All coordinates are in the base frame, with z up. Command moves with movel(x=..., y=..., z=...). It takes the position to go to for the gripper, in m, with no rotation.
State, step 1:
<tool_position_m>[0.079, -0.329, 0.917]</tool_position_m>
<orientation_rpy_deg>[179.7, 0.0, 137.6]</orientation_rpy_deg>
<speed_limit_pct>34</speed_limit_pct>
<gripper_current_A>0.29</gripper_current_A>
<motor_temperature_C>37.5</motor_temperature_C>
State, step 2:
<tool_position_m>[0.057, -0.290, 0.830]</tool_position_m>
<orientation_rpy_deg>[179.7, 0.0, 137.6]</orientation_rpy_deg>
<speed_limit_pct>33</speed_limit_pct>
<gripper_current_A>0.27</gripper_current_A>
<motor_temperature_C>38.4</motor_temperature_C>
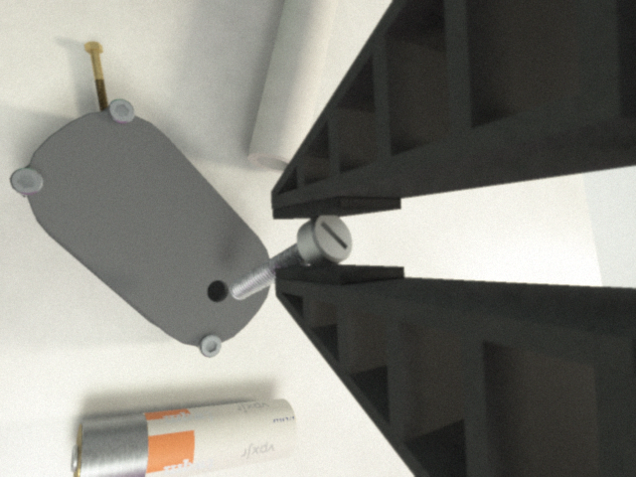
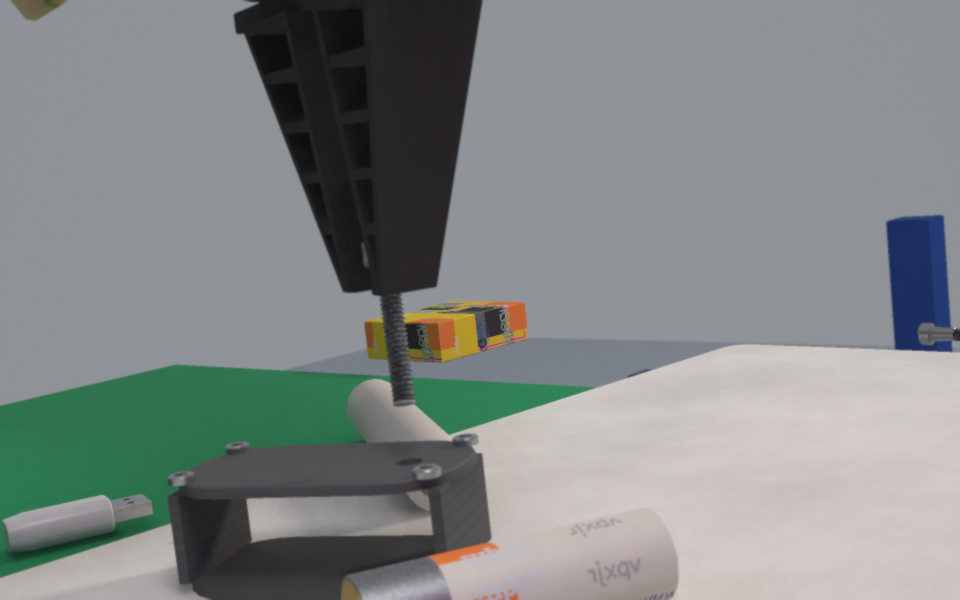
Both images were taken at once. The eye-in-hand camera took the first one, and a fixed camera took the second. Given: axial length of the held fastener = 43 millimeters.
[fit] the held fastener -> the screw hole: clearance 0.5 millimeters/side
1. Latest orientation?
[179.7, 0.0, 137.6]

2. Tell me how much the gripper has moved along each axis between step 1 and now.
[-0.022, 0.039, -0.087]

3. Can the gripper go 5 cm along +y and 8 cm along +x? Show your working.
Now at [0.057, -0.290, 0.830]
Move by [0.080, 0.050, 0.000]
x: 0.057 + 0.080 = 0.137
y: -0.290 + 0.050 = -0.240
z: 0.830 + 0.000 = 0.830
So: movel(x=0.137, y=-0.240, z=0.830)
